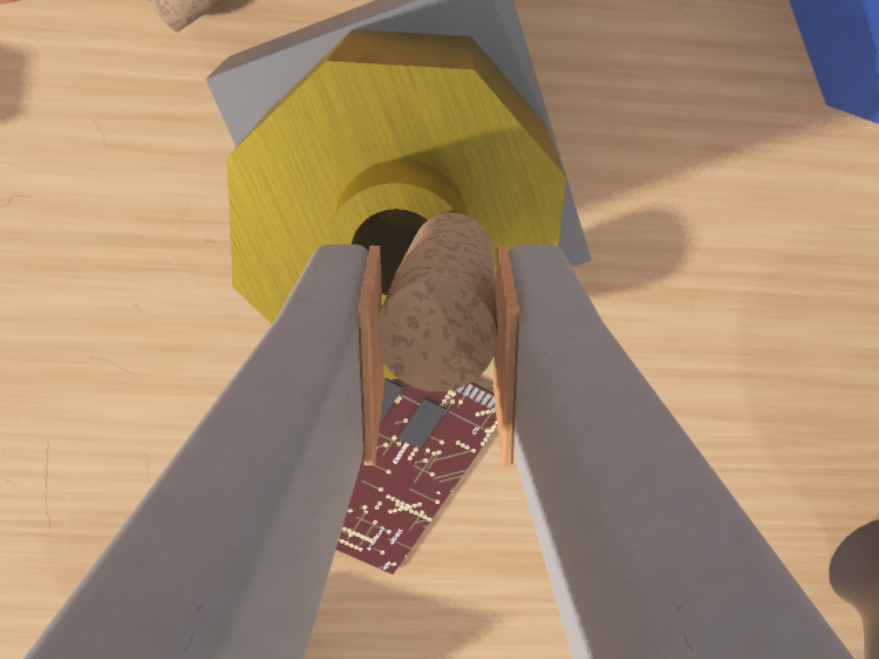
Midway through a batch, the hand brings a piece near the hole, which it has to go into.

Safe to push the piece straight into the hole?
Not yet. Swing the piece's tail end 3° right, pivoting on its tip. Shift the piece 9 mm left and 2 mm away from the camera. Then guide it straight in.
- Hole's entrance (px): (397, 253)
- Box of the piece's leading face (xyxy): [413, 213, 492, 287]
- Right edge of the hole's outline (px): (443, 258)
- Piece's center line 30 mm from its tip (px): (437, 330)
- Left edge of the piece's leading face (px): (413, 246)
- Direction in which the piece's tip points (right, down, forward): [0.08, -0.41, 0.91]
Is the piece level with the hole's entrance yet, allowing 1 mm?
Yes
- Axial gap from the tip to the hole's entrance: 1 mm
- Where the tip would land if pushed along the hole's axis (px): (452, 249)
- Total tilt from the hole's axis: 3°
